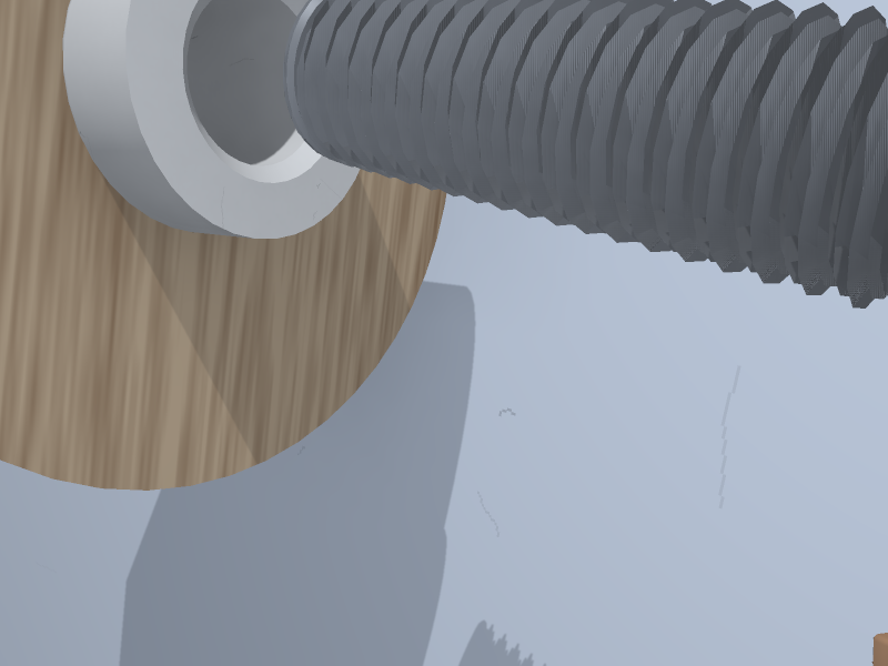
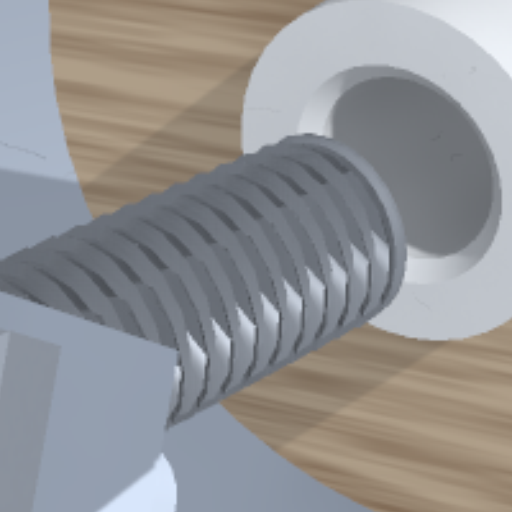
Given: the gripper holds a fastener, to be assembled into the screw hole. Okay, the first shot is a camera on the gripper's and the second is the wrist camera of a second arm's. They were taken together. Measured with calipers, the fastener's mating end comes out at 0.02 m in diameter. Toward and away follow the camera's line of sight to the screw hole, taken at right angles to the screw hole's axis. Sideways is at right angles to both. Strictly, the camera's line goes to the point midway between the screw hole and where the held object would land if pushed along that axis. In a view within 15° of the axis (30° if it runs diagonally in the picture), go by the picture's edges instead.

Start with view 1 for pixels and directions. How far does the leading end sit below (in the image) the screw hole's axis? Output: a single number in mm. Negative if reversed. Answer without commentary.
0.0

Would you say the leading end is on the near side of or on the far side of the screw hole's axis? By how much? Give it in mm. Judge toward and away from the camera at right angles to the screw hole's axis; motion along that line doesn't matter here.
0.1 mm to the near side

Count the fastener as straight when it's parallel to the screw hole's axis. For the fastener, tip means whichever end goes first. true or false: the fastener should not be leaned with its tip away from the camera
true

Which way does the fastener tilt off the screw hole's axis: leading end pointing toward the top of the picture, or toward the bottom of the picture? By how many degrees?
8.7 degrees up

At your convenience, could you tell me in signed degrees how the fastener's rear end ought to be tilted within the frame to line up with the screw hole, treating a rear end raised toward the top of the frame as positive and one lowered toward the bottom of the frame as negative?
+8.7°
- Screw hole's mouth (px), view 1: (270, 78)
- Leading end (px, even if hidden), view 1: (351, 72)
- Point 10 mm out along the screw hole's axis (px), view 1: (331, 74)
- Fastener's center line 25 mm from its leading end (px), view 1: (535, 104)
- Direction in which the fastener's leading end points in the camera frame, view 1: [-0.73, -0.31, 0.61]
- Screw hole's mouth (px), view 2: (397, 177)
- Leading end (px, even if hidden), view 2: (334, 226)
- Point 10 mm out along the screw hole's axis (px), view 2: (349, 215)
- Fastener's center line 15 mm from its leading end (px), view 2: (231, 276)
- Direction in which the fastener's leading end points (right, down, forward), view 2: [0.57, -0.41, 0.71]
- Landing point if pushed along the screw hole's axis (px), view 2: (397, 176)
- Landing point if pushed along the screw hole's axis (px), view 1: (269, 77)

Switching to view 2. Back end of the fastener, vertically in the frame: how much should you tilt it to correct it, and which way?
9.2°, down

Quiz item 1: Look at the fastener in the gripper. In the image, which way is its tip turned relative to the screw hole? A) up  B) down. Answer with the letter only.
B
